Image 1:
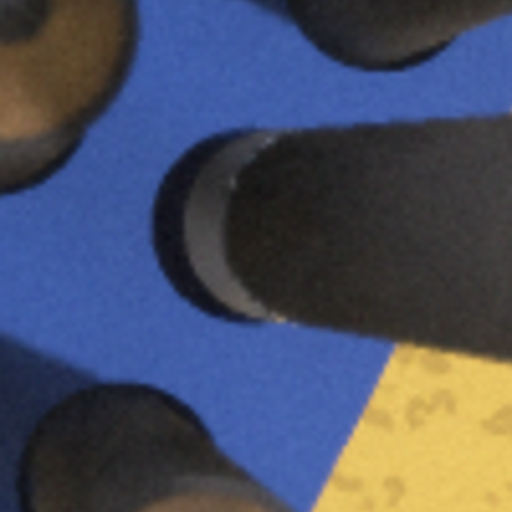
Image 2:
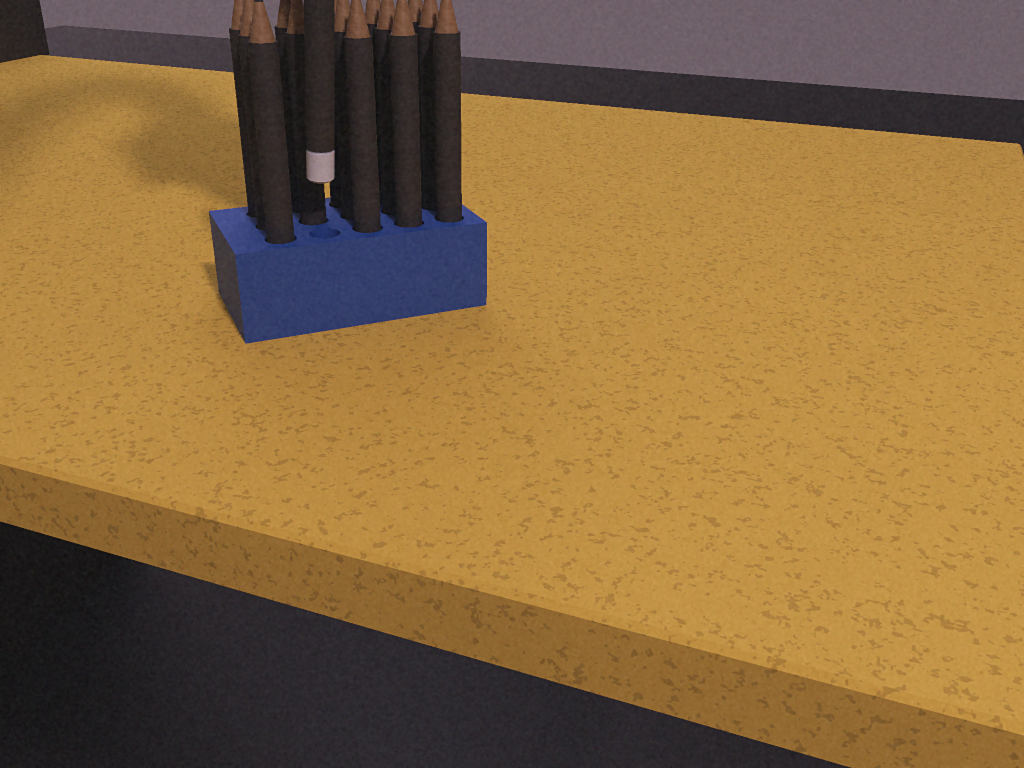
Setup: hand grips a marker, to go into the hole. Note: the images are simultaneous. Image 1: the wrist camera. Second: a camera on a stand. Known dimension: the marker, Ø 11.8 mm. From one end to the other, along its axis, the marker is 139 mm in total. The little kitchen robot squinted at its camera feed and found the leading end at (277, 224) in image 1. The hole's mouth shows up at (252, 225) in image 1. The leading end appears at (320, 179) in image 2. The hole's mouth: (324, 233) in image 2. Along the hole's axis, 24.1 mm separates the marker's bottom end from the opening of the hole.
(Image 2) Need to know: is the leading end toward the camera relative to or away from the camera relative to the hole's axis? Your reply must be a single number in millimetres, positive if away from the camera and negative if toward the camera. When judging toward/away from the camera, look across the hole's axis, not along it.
0.3
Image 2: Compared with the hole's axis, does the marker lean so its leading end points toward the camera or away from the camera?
away
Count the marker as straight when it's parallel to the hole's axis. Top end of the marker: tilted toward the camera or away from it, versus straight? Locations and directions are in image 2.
Toward
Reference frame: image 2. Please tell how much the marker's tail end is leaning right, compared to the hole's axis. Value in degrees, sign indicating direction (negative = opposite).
3
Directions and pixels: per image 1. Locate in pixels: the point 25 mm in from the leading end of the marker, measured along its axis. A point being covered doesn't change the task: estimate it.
(367, 229)
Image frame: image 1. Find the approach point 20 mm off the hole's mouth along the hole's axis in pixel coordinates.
(278, 224)
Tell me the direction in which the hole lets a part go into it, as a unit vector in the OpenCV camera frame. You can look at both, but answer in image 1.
[-0.28, 0.02, 0.96]
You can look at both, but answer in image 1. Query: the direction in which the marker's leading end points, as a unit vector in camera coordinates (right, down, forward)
[-0.39, 0.01, 0.92]
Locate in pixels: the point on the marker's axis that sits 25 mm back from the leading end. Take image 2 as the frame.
(319, 122)
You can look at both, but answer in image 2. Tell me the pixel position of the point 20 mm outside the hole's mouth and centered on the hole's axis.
(321, 188)
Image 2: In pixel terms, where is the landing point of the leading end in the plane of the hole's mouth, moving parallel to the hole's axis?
(324, 233)
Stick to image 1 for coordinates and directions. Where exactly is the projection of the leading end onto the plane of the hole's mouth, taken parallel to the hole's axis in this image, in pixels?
(246, 225)
